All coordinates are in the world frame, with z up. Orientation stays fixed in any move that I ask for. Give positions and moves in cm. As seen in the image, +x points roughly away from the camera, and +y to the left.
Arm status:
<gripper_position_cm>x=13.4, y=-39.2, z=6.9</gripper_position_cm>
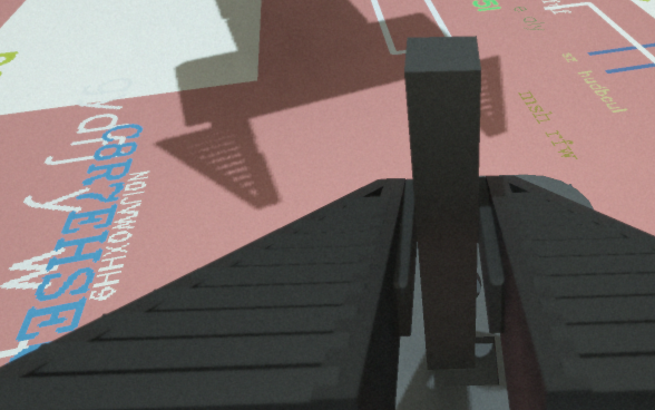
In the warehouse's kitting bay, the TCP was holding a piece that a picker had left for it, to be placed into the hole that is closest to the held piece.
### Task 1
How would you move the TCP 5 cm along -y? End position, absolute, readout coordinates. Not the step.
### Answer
x=13.4, y=-44.2, z=6.9
